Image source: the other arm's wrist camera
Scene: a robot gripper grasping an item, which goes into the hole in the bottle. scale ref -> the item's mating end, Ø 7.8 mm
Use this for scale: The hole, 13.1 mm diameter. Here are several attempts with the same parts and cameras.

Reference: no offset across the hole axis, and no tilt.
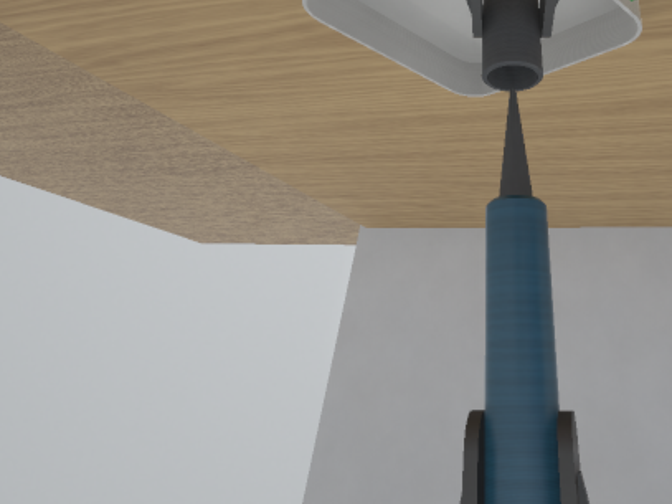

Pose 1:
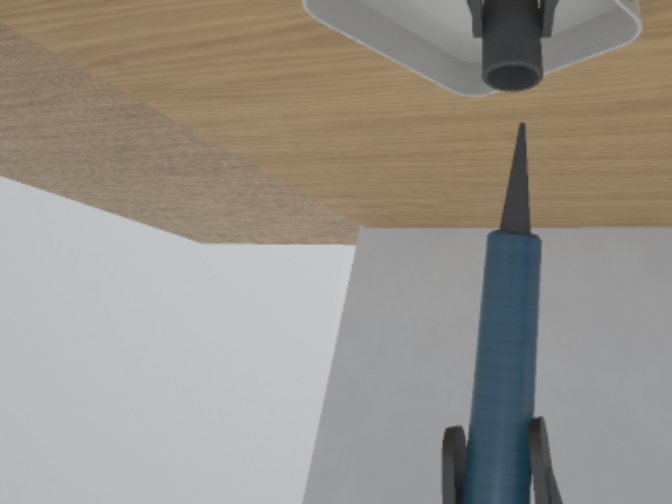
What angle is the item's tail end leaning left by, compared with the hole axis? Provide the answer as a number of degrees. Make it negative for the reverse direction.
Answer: 6.0
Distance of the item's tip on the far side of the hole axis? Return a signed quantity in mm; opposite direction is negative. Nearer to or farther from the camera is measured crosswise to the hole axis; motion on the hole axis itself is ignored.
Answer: 13.6

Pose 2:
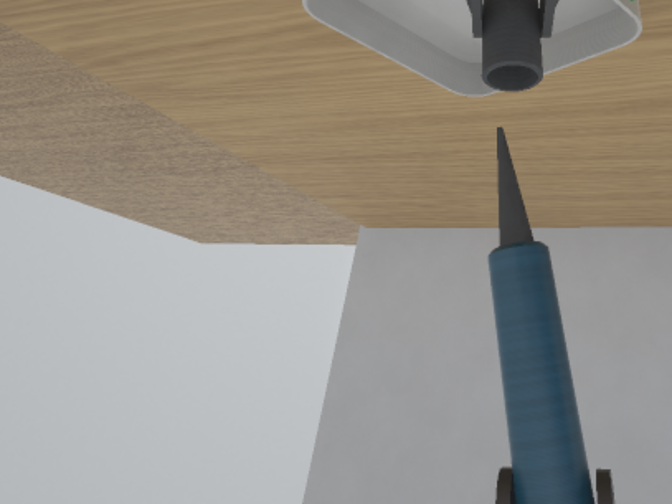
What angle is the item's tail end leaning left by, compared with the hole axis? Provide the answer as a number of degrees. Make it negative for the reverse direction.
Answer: -7.4
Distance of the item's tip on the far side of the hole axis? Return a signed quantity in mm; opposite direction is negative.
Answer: 3.3

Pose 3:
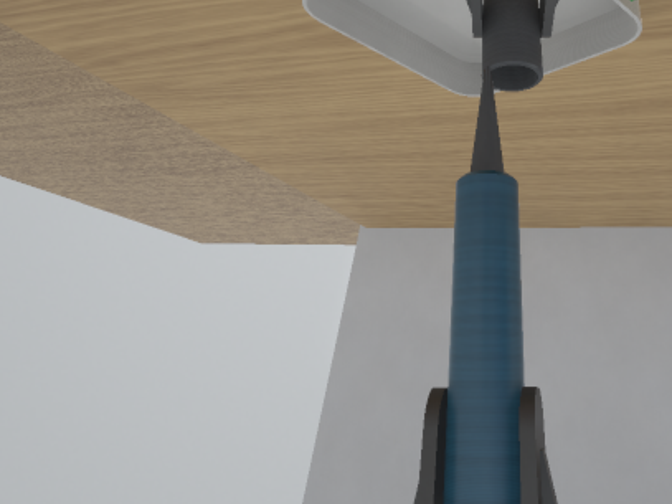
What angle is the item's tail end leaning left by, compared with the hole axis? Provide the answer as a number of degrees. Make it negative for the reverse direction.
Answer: 0.0
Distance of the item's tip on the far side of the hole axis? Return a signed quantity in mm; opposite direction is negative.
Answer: -5.6

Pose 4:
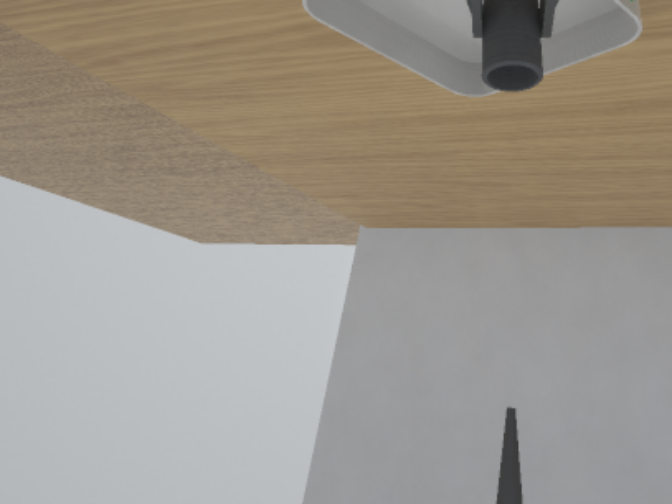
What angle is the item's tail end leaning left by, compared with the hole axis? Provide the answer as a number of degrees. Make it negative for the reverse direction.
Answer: 2.5
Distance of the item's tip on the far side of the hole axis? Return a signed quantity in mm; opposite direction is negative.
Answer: 0.1

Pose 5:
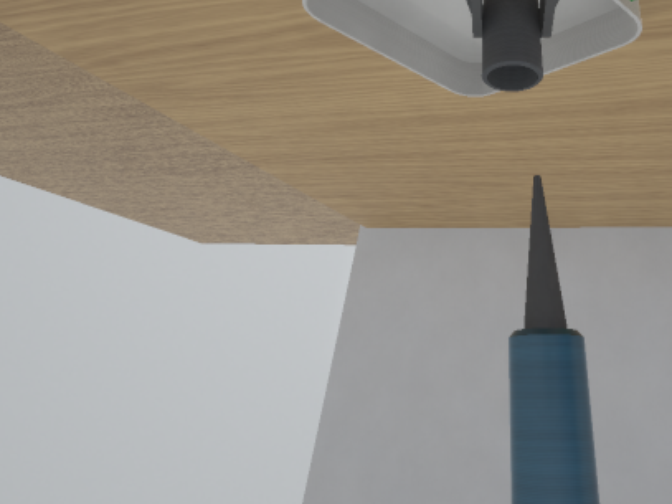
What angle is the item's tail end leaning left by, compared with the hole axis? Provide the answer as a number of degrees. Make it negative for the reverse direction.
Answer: 0.0
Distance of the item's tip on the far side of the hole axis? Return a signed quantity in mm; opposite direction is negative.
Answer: -8.5

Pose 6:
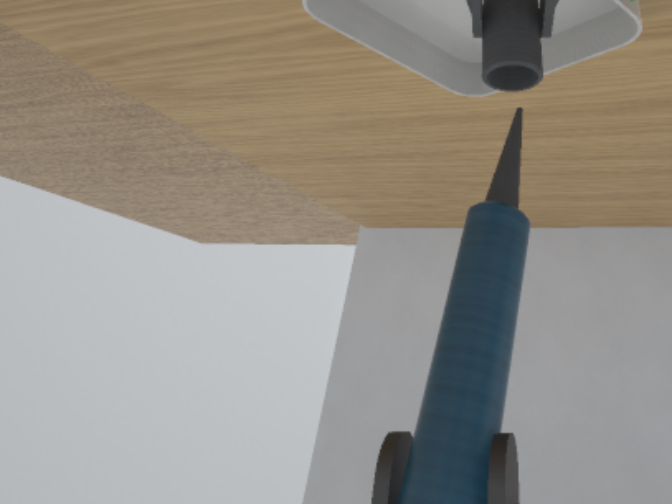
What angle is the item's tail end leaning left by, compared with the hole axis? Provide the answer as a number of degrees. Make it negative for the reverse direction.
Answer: 10.6
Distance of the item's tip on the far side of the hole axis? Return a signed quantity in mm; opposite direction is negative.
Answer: 0.7

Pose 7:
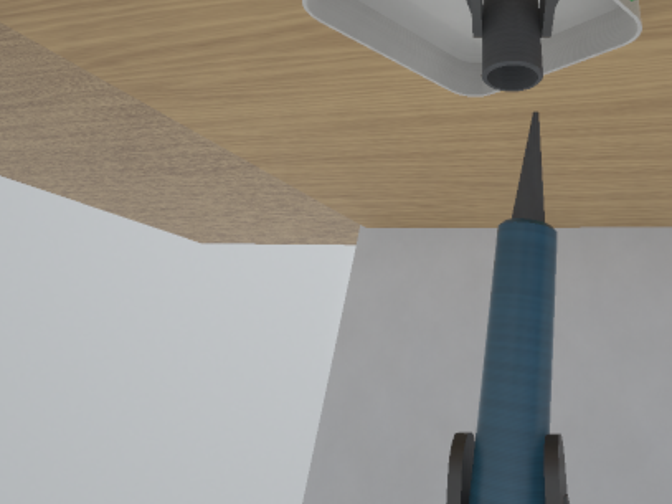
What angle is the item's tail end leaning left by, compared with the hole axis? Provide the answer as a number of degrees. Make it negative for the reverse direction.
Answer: 6.8
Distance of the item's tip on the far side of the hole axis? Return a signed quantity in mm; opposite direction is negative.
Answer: 5.2
